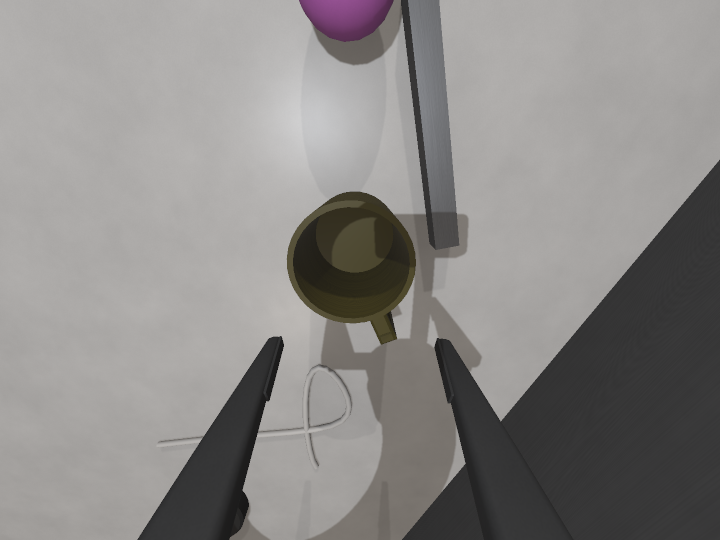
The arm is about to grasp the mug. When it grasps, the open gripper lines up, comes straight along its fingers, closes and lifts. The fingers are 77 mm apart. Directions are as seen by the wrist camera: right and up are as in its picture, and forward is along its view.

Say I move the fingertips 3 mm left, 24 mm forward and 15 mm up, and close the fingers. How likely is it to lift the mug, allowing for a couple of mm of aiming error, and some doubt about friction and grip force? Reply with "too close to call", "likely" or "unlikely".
unlikely

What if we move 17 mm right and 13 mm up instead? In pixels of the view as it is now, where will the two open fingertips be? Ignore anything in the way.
(317, 313) and (469, 315)

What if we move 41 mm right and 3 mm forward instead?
(363, 339) and (512, 341)

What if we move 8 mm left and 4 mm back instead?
(263, 342) and (420, 344)

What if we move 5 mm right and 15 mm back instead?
(284, 349) and (455, 351)

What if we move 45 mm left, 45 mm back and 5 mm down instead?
(115, 388) and (340, 390)

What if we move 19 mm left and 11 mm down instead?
(244, 362) and (397, 364)

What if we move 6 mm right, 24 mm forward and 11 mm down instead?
(303, 348) and (433, 350)

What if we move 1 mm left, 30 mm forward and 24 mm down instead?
(295, 366) and (420, 367)
